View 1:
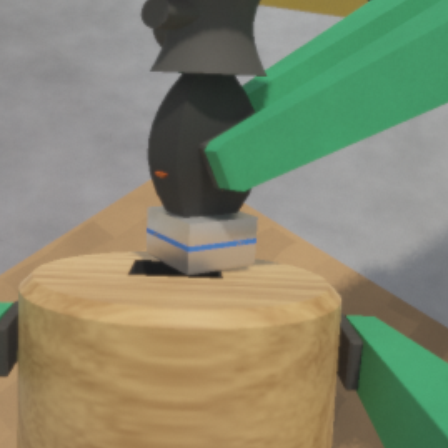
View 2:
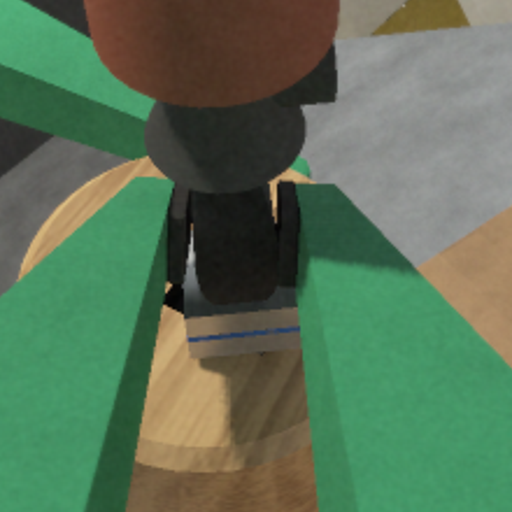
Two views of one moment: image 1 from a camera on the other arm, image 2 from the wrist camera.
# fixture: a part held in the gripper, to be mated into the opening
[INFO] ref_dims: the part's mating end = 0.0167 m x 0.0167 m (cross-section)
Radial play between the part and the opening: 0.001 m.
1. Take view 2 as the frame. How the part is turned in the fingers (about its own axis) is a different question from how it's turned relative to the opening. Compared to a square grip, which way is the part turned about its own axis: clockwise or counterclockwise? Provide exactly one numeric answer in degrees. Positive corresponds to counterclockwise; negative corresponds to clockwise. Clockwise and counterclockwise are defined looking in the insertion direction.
5.7

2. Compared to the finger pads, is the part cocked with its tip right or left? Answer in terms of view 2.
Right

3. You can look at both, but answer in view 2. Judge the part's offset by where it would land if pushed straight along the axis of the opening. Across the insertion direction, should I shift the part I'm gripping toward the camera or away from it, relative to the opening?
I should shift it away from the camera.

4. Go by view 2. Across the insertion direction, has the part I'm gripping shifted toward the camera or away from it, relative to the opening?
It has shifted toward the camera.

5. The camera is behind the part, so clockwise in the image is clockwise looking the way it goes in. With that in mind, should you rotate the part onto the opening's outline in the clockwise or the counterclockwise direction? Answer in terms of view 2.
Rotate it in the clockwise direction.

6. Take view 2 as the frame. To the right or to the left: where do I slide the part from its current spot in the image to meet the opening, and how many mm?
To the left, 1.0 mm

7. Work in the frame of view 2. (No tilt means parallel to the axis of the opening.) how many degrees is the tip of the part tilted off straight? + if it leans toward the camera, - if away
+2.7°

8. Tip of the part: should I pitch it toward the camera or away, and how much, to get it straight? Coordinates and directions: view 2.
Away, 2.7°

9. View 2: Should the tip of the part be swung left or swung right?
It should be swung left.
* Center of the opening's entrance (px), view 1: [176, 268]
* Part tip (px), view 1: [199, 259]
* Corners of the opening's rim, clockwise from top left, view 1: [135, 259], [218, 262], [223, 279], [127, 275]
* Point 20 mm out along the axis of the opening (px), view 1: [179, 172]
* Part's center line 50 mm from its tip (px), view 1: [211, 14]
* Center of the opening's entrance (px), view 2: [237, 285]
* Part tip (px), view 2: [241, 310]
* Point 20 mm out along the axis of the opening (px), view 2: [245, 205]
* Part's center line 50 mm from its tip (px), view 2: [218, 58]
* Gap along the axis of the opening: 1.5 mm
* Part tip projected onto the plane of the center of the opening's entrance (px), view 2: [241, 315]
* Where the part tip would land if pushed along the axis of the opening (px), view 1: [199, 266]
